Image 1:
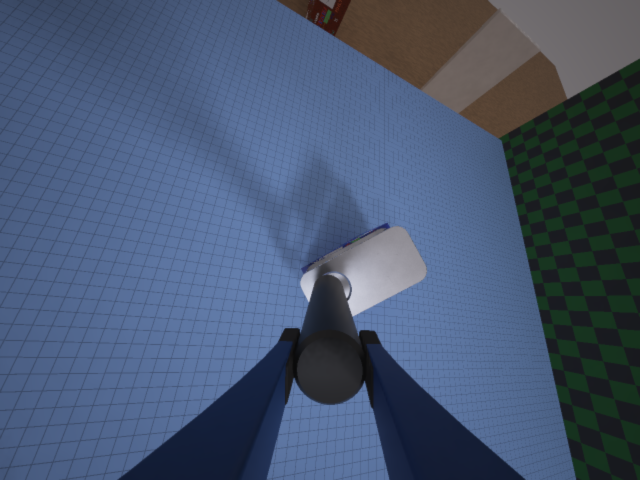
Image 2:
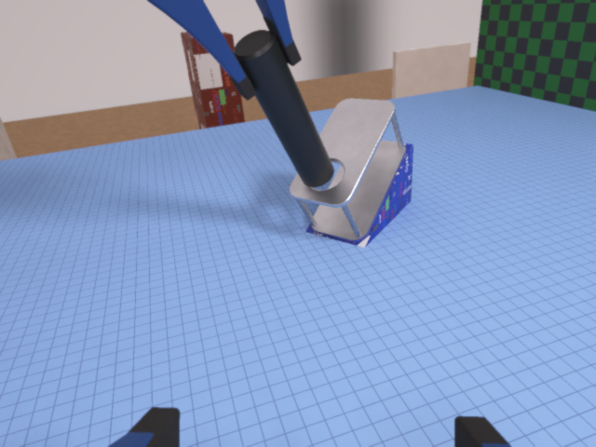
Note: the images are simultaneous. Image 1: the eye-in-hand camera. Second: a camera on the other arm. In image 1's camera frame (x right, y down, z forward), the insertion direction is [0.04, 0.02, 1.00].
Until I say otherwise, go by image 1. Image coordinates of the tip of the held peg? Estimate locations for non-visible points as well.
[328, 289]
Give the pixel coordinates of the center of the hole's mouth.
[333, 289]
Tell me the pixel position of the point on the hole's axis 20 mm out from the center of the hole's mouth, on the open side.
[334, 295]
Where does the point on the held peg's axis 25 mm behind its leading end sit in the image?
[328, 296]
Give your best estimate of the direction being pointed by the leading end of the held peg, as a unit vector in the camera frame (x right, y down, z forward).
[0.03, 0.02, 1.00]
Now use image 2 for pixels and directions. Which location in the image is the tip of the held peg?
[318, 175]
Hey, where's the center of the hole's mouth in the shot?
[325, 174]
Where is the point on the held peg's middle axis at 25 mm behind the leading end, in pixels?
[308, 154]
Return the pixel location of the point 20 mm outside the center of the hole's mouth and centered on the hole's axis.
[317, 157]
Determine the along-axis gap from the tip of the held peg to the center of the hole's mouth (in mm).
2.9 mm
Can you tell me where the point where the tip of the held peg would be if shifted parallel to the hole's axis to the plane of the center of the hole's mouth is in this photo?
[319, 177]
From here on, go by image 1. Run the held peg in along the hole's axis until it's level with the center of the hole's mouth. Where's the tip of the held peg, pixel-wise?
[328, 288]
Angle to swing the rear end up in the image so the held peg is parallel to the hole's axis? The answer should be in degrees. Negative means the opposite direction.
0
